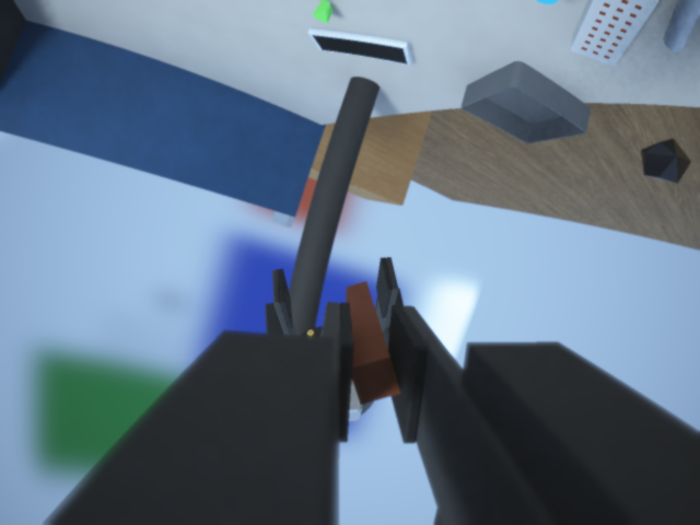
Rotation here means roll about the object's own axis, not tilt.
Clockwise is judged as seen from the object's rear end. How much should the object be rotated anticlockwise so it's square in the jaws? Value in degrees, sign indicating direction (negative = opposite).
-20
